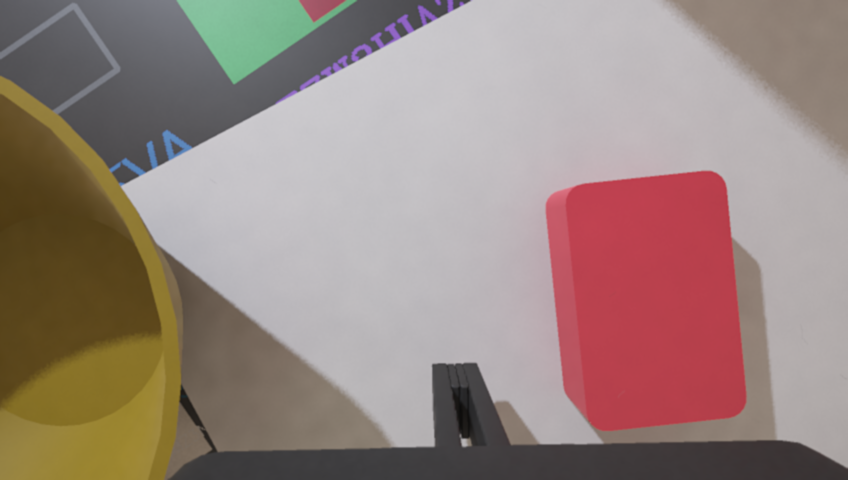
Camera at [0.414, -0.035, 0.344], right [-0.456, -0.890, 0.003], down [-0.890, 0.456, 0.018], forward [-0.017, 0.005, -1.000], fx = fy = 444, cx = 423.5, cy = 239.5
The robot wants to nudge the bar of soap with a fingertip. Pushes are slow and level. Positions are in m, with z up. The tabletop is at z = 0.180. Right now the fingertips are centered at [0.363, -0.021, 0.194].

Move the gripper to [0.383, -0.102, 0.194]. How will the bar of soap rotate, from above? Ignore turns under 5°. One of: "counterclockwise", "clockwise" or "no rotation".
clockwise
